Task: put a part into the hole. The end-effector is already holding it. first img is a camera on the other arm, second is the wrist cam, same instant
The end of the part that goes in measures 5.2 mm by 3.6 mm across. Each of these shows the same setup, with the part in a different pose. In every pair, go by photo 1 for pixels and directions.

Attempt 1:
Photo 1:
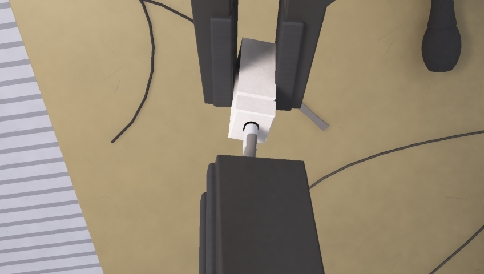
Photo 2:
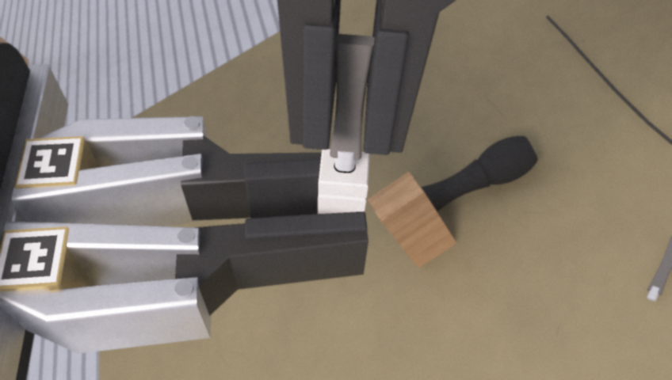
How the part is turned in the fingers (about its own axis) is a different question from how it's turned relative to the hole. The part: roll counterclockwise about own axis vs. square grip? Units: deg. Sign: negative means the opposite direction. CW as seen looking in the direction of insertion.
0
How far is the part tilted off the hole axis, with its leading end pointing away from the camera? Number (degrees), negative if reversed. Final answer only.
0
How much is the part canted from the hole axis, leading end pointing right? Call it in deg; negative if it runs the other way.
0
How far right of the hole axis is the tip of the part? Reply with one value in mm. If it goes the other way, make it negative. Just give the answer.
0
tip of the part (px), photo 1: (250, 129)
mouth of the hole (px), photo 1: (250, 128)

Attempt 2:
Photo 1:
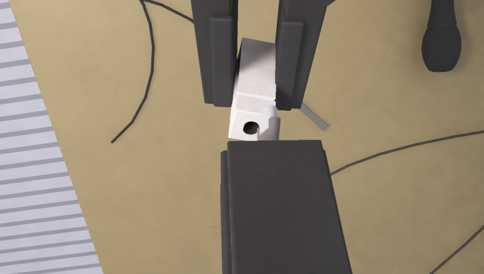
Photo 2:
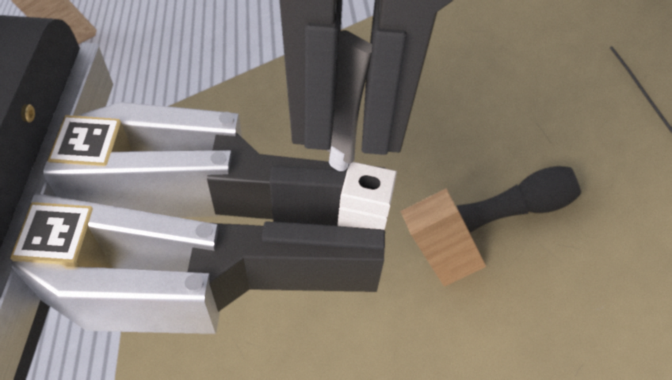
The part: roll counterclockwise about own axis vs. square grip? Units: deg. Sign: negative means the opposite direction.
-31
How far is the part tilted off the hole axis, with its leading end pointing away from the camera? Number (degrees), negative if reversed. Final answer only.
-2
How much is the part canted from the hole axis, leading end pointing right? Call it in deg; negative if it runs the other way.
1
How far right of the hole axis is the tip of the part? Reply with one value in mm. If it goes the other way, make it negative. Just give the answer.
5
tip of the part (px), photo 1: (269, 110)
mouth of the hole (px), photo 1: (250, 128)

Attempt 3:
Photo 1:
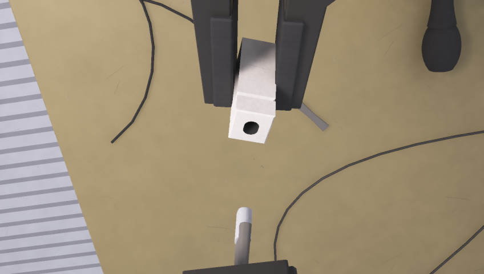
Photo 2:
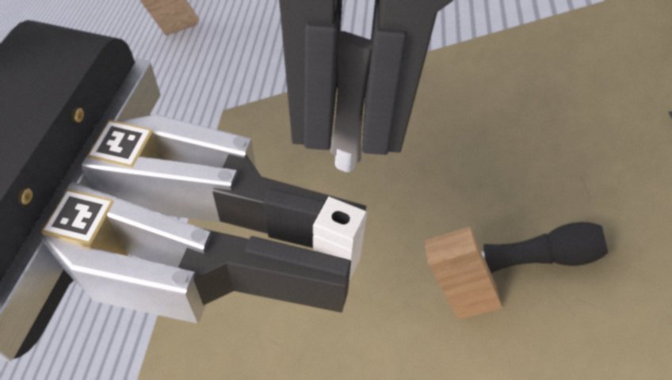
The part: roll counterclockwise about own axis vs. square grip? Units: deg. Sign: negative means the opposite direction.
-20
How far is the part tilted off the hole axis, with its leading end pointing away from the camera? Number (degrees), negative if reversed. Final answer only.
0
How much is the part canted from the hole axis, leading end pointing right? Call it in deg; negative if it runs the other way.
0
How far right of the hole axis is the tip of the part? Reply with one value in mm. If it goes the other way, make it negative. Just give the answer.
0
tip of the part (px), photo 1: (244, 212)
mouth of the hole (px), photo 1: (250, 128)

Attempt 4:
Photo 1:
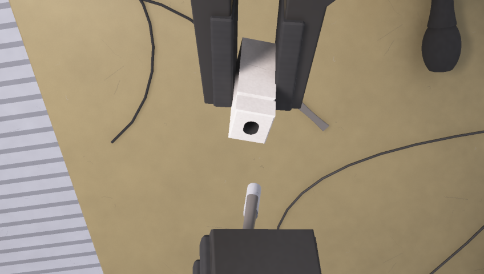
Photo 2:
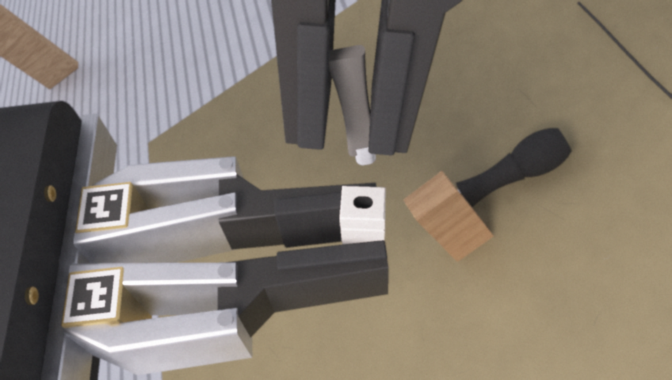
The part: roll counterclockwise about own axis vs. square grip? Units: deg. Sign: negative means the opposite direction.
11
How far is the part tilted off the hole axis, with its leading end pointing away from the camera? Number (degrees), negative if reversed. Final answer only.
5
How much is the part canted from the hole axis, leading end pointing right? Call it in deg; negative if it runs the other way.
5
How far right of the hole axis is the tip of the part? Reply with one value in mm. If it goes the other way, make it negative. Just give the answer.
2
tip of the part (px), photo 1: (254, 188)
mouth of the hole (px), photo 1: (250, 128)
